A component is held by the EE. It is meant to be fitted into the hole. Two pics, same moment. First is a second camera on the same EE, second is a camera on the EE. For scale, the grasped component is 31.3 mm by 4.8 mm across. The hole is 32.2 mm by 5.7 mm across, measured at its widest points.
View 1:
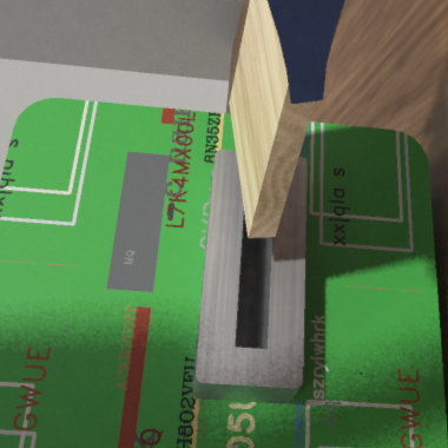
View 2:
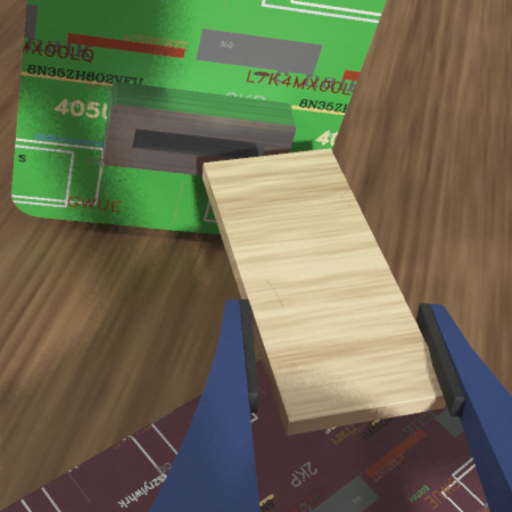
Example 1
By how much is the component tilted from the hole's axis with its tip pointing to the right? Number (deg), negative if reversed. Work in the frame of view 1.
0
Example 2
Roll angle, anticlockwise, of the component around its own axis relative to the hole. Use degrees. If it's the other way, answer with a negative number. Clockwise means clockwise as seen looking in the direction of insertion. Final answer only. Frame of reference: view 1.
9
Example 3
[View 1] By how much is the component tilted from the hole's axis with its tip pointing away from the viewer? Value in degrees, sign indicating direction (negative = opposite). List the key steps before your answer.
If it were straight, the component would be seen about 29° from end-on
It's seen about 38° from end-on
Its rear end leans 38 - 29 = 9° away from the viewer, so its tip points toward the viewer
Answer: -9
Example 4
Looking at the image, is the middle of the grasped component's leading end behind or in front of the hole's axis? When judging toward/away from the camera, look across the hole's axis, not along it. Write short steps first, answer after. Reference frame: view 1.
View 1: tip at [250, 166], hole at [256, 260]
View 2: tip at [266, 162], hole at [199, 145]
Let g be the gap along the axis, d the offset away from view 1's camera, and s the offset to the right in view 1
s ≈ -5.1 mm
In view 1 it looks 16.2 mm out along the axis: 0.4 g + 0.92 d + 0.03 s = 16.2
In view 2 it looks 5.9 mm out along the axis: 0.61 g + 0.35 d + 0.71 s = 5.9
Solving: g = 7.2 mm, d = 14.6 mm
Answer: Behind
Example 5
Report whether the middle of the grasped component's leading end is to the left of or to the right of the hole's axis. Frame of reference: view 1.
Left
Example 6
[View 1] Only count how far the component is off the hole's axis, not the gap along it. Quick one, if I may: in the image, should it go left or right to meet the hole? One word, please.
right
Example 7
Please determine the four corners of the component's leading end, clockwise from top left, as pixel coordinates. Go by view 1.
[229, 103], [253, 103], [274, 237], [248, 238]
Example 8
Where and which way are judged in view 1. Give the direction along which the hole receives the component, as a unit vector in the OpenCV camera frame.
[-0.17, 0.60, 0.79]
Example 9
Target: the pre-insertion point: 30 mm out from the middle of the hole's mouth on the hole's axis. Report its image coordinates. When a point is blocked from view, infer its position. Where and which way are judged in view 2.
[209, 229]
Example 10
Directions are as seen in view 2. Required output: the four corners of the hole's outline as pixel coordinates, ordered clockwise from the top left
[135, 128], [265, 143], [260, 162], [132, 147]
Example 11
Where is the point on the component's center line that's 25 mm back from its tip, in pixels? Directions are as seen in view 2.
[297, 237]
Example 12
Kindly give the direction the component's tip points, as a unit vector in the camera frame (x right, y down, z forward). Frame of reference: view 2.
[-0.21, -0.69, 0.70]
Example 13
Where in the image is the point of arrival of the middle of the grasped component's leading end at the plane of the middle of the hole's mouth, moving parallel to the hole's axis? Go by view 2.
[263, 144]
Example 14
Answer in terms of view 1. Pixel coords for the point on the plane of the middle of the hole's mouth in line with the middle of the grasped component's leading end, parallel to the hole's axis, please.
[246, 184]
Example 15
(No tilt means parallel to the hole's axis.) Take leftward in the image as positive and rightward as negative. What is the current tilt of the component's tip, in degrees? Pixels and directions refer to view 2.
8°
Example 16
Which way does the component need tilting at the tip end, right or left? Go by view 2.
Right
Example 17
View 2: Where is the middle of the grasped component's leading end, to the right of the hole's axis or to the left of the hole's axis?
Right
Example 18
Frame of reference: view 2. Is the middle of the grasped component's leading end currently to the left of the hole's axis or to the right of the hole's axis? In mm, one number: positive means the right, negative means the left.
15.4
